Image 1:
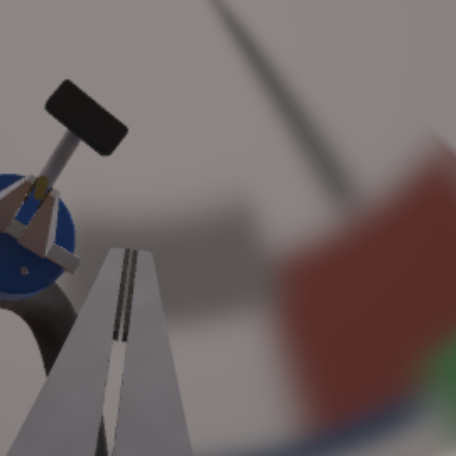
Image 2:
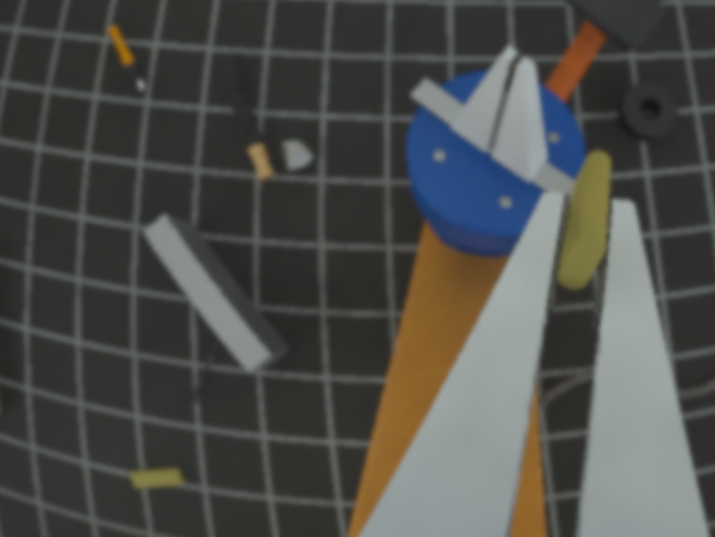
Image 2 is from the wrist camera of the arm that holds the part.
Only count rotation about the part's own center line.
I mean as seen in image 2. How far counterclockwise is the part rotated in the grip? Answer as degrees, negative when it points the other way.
-18
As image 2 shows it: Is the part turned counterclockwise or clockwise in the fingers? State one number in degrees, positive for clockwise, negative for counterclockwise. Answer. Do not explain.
+18
